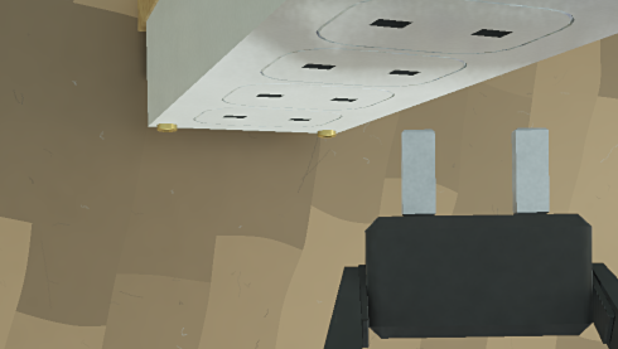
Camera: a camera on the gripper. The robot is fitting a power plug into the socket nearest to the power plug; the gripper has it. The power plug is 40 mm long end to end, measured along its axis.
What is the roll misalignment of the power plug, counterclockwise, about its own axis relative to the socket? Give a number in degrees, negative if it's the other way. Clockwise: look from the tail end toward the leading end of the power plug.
22
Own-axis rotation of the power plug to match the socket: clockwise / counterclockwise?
clockwise
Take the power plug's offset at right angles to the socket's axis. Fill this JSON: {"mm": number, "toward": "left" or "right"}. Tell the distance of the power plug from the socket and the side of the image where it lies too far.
{"mm": 5.7, "toward": "right"}
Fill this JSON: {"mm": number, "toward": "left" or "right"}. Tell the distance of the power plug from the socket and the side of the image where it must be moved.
{"mm": 5.7, "toward": "left"}
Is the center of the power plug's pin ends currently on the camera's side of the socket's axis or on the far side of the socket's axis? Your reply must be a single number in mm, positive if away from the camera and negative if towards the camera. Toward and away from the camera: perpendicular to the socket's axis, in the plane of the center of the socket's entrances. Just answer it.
3.4
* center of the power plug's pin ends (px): (473,129)
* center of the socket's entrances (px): (442,28)
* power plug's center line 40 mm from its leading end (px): (476,333)
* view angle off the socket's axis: 76 degrees
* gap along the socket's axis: 19.1 mm
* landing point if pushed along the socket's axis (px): (472,31)
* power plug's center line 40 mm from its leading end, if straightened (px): (476,333)
